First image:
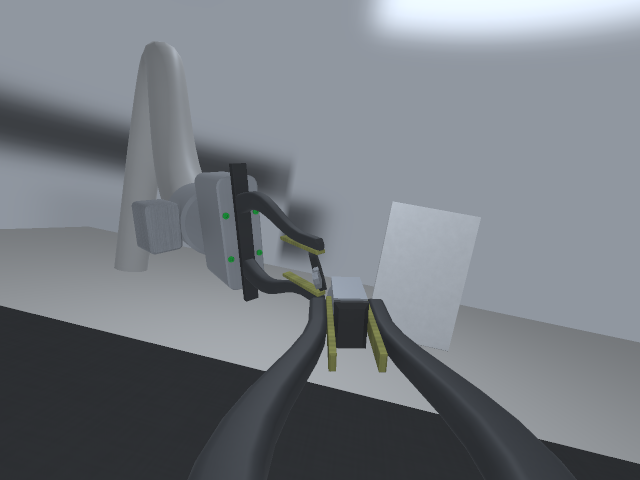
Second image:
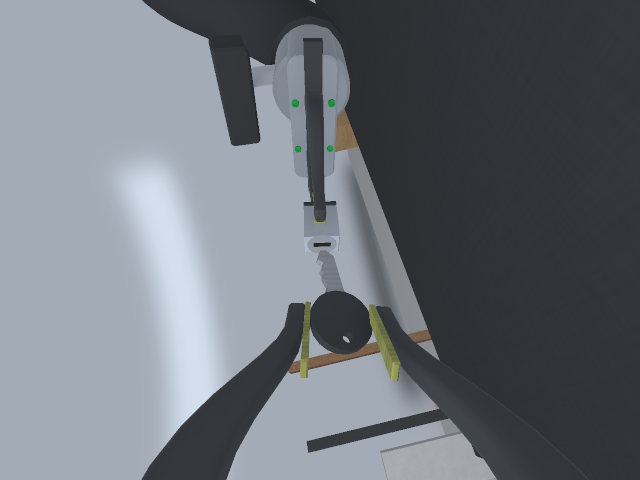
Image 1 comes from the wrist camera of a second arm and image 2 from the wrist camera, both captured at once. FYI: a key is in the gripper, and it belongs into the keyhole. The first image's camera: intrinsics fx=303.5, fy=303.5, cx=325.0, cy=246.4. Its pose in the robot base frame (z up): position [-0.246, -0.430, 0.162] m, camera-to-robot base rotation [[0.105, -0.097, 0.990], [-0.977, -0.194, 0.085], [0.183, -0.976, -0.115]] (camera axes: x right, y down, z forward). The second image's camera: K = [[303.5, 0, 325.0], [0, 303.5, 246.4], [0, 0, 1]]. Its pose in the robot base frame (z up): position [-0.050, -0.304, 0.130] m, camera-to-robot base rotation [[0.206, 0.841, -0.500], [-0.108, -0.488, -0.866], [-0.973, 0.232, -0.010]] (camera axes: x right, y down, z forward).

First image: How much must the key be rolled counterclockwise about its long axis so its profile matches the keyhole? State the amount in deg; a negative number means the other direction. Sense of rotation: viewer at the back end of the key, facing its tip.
18

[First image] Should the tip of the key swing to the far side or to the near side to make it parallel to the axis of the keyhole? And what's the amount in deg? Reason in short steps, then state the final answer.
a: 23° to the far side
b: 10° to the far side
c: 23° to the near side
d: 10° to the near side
Tip at (316, 281)
30 mm back along its center line: (317, 270)
If it were straight, that would be at (316, 261)
The difference has a component of 8.8 px to the far side
At about 1.75 px/mm, that's 8.8 / 1.75 = 5.0 mm
Its back end leans asin(5.0 / 30) = 10° that way, so its tip points to the near side
=> b

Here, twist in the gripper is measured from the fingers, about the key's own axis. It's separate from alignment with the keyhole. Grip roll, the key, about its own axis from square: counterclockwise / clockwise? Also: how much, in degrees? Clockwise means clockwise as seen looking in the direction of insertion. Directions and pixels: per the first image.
16° clockwise

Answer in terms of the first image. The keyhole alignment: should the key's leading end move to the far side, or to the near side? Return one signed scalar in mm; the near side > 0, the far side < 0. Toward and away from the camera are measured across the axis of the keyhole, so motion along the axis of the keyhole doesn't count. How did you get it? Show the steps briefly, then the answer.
The first image: tip at (316, 281), keyhole at (344, 295)
The second image: tip at (322, 252), keyhole at (322, 244)
Let g be the gap along the axis, d the offset away from the first image's camera, and s the offset to the right in the first image
s ≈ -11.4 mm
In the first image it looks 8.6 mm out along the axis: 0.41 g - 0.91 d - 0.1 s = 8.6
In the second image it looks 3.2 mm out along the axis: 0.78 g + 0.1 d + 0.62 s = 3.2
Solving: g = 13.4 mm, d = -2.1 mm
=> -2.1
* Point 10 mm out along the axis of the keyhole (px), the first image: (342, 286)
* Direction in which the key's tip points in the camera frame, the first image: [0.01, 0.09, -1.00]
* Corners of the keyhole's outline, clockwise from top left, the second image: (313, 243), (330, 242), (330, 246), (313, 246)
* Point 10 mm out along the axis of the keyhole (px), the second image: (323, 261)
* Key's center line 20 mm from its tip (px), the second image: (333, 293)
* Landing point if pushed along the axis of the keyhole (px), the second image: (320, 228)
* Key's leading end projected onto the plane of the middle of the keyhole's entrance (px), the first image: (316, 293)
